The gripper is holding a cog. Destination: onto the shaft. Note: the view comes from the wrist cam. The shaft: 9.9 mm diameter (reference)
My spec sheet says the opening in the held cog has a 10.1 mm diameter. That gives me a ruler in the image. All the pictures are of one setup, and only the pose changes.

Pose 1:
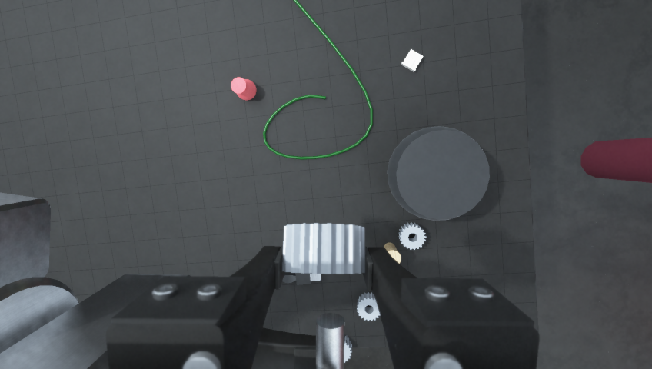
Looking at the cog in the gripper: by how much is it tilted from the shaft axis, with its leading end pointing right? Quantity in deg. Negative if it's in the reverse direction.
0

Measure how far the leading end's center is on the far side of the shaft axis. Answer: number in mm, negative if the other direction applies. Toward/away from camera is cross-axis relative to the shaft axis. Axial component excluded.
2.9

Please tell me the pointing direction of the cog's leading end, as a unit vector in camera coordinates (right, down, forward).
[-0.02, 0.98, -0.22]

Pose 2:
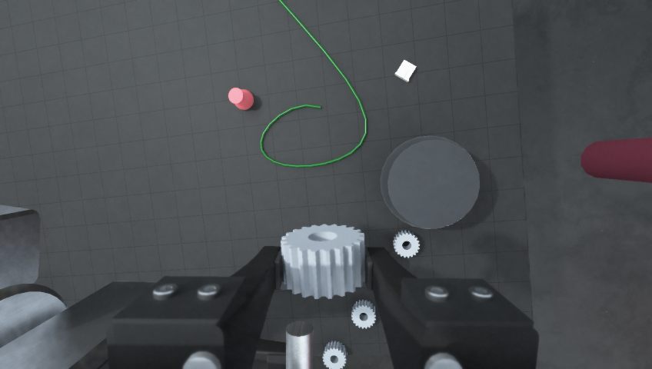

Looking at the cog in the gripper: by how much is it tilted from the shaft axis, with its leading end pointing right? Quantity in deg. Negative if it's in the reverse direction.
4

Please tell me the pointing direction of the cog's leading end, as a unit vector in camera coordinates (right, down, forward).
[0.05, 0.98, 0.16]

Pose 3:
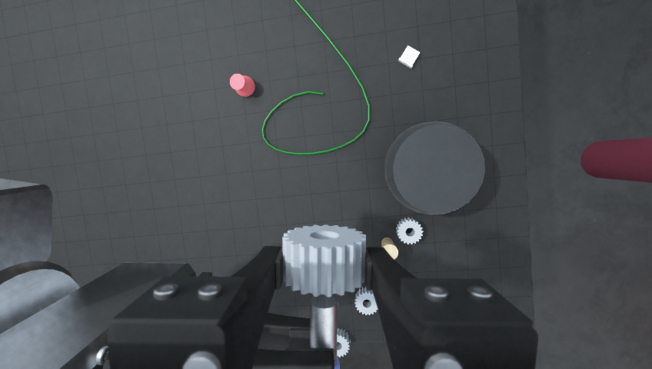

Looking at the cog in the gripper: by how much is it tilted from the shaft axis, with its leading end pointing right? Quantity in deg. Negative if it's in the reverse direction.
0

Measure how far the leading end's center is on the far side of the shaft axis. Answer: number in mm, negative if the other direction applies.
0.0

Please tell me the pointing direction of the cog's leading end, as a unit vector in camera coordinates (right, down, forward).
[-0.01, 0.99, 0.13]

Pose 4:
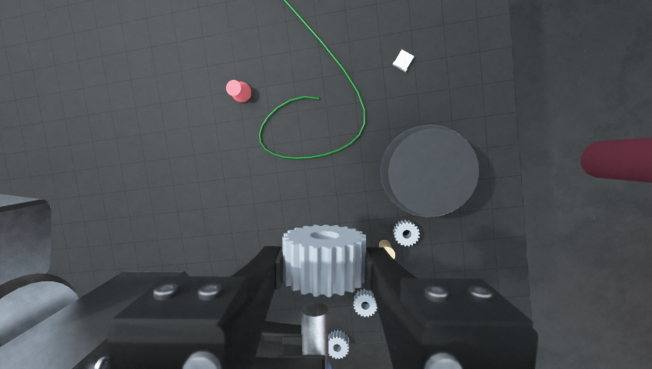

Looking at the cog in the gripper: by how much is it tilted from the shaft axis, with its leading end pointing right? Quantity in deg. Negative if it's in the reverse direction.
-1

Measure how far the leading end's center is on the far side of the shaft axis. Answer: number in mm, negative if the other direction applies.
-2.9

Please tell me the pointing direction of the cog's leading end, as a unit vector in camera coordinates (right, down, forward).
[-0.01, 0.99, 0.13]

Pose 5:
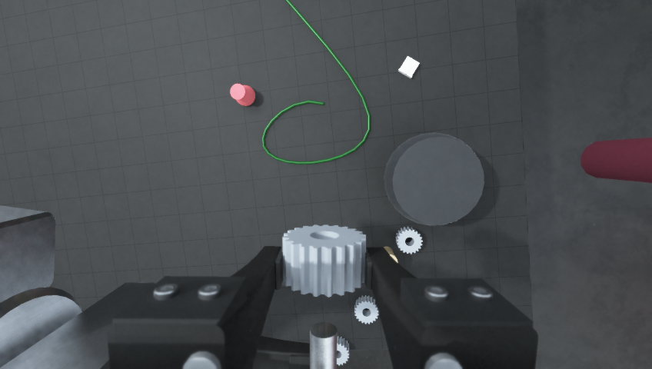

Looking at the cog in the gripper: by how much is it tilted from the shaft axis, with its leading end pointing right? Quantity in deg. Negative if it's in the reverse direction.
0

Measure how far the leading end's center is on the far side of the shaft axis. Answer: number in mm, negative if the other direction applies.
0.0

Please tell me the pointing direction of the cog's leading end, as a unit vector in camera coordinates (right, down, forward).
[-0.01, 0.99, 0.13]

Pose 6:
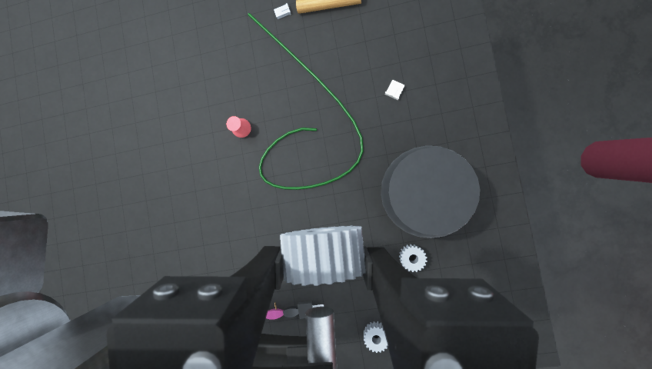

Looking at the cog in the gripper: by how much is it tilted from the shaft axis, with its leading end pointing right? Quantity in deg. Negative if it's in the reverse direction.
2

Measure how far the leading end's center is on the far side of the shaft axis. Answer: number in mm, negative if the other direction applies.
1.1

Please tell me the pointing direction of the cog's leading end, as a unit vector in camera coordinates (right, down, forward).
[0.10, 0.99, -0.06]

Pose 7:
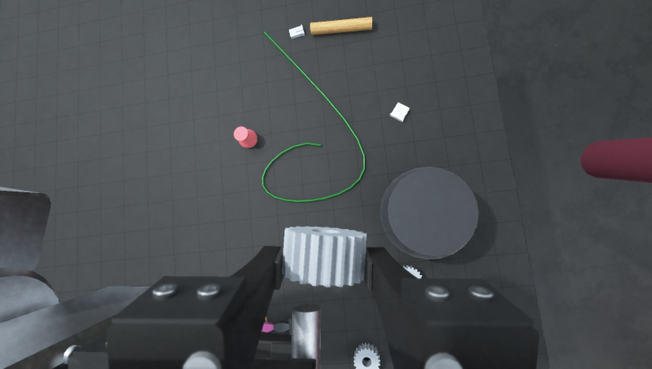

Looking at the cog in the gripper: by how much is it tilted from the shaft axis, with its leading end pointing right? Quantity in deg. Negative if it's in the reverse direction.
-3

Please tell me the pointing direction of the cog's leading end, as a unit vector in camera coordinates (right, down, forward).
[-0.07, 1.00, -0.03]

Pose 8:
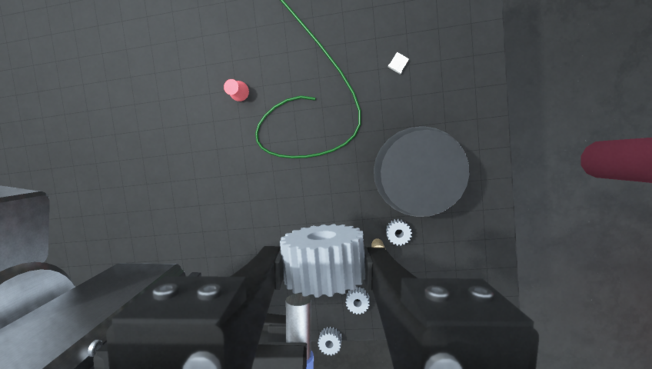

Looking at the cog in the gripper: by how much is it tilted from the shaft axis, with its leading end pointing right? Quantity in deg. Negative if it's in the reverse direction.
5

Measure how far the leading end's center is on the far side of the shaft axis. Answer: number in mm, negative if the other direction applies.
-9.6

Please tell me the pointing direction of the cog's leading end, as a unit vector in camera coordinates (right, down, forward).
[0.09, 0.99, 0.13]
